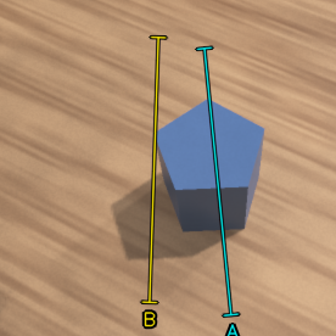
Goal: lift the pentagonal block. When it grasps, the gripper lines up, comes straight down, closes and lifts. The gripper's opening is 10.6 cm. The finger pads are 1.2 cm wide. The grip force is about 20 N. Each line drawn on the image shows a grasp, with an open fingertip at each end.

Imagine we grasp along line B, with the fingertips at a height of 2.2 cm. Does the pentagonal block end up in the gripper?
No.
